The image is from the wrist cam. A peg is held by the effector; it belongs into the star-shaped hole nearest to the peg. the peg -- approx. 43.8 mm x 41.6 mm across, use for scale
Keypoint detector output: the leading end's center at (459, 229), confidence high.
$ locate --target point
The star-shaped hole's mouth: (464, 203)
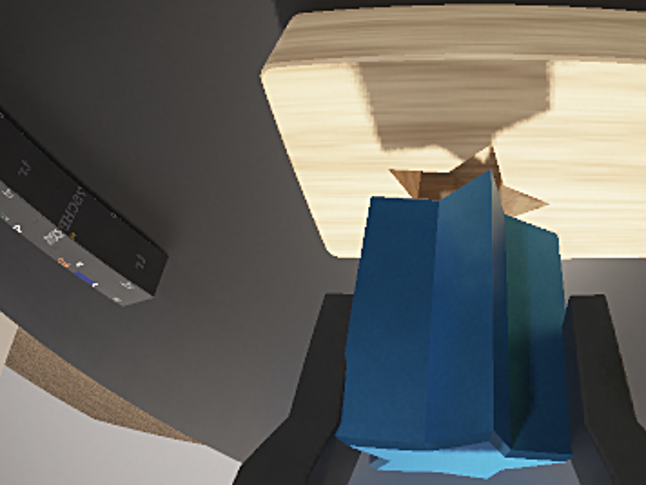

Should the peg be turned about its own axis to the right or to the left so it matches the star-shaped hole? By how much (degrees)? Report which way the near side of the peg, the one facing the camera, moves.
0°
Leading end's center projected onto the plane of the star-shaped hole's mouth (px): (462, 164)

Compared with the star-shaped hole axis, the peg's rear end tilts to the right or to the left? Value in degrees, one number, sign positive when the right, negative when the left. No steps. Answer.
0

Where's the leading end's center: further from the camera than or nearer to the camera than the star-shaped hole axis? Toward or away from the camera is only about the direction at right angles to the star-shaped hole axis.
Nearer

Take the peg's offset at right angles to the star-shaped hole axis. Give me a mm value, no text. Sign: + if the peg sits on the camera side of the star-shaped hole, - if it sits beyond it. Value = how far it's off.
16
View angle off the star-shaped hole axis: 50°
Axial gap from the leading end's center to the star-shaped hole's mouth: 21 mm
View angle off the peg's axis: 53°
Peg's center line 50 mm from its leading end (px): (453, 445)
